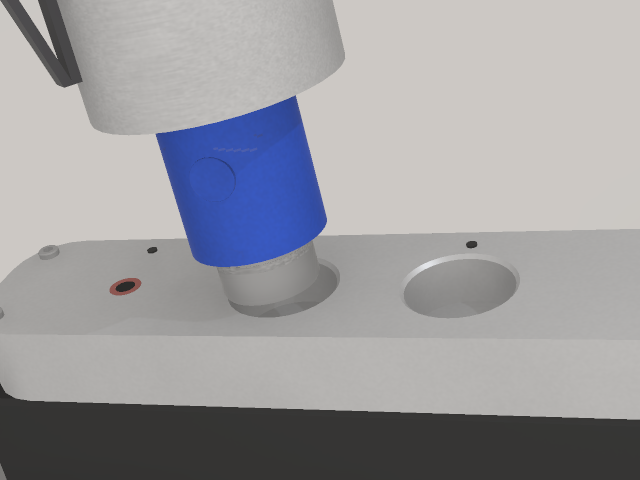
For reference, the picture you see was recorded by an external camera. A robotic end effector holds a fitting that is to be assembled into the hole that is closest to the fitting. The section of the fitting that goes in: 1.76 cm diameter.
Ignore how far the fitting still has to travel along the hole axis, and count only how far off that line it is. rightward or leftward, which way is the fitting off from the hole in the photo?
leftward
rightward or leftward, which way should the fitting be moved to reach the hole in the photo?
rightward
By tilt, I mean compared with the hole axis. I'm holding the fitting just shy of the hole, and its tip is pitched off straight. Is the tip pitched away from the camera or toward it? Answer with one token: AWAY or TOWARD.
TOWARD
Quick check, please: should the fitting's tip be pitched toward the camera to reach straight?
No
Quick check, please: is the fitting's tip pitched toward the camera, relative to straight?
Yes
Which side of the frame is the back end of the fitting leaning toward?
Left
